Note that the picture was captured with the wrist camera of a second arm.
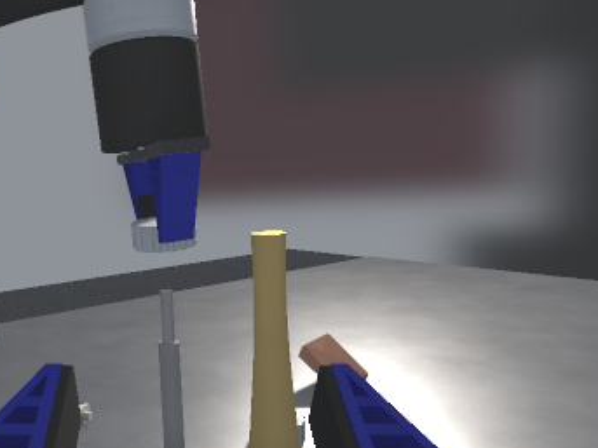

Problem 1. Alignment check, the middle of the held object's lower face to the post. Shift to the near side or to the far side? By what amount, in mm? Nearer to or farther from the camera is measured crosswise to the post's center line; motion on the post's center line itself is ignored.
Hard to tell from this view: somewhere between 14 mm to the near side and 6 mm to the far side. A closer look or another angle would help.

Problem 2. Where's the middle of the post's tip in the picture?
(166, 290)

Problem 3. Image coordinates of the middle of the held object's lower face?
(165, 245)

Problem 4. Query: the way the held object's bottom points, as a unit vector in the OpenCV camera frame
[0.08, 0.97, 0.22]

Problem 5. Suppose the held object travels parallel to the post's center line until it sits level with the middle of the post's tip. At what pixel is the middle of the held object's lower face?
(167, 291)
